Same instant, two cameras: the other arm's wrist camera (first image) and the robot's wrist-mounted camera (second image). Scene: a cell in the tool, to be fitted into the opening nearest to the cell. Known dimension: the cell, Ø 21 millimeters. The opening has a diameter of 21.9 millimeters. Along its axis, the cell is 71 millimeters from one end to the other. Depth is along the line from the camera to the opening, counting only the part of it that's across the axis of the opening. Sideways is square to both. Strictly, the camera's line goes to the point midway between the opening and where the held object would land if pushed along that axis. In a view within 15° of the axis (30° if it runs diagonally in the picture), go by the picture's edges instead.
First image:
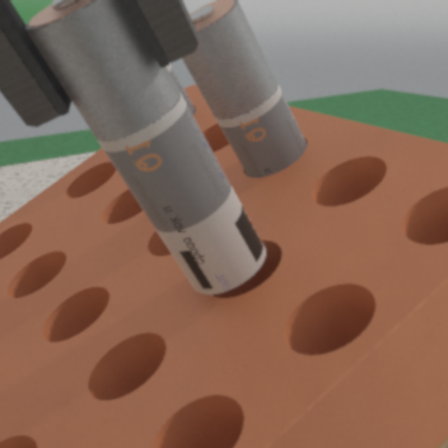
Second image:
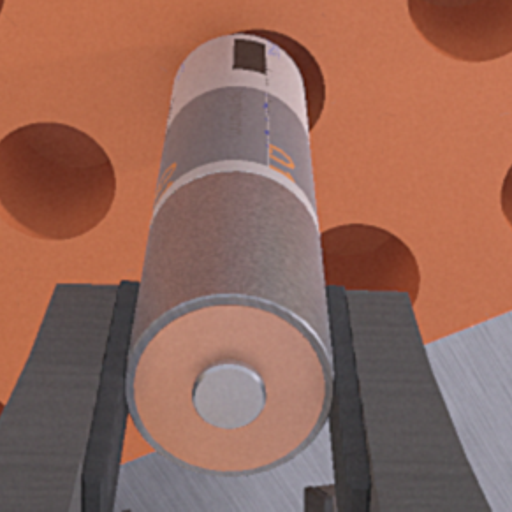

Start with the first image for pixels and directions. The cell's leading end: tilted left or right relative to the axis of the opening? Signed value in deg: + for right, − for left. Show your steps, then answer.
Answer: Leading end at (229, 267)
50 mm back along its center line: (125, 92)
If it were straight, that would be at (119, 96)
The difference has a component of 6.5 px right
At about 4.66 px/mm, that's 6.5 / 4.66 = 1.4 mm
Its tail end leans asin(1.4 / 50) = 2° that way, so its leading end points left
Answer: -2
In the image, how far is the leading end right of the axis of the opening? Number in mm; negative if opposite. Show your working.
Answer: Leading end at (229, 267), opening at (243, 268)
Gap along the axis ≈ 1.8 mm
Pushed straight in, it lands at (232, 272)
Its miss has a component of 11.7 px left
Scale that way ≈ 3.87 px/mm
Offset = 11.7 / 3.87 = 3.0 mm
Answer: -3.0
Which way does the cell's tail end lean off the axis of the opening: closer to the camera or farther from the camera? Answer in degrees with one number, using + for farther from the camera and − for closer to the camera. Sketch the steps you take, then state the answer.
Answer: Leading end at (229, 267)
50 mm back along its center line: (125, 92)
If it were straight, that would be at (119, 96)
The difference has a component of 0.9 px farther from the camera
At about 1.4 px/mm, that's 0.9 / 1.4 = 0.6 mm
Its tail end leans asin(0.6 / 50) = 1° that way, so its leading end points closer to the camera
Answer: 1
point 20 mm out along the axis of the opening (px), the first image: (205, 207)
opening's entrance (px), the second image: (258, 92)
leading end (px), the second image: (238, 95)
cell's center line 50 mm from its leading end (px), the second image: (232, 274)
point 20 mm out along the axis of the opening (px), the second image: (255, 152)
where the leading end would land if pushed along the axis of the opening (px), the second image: (238, 90)
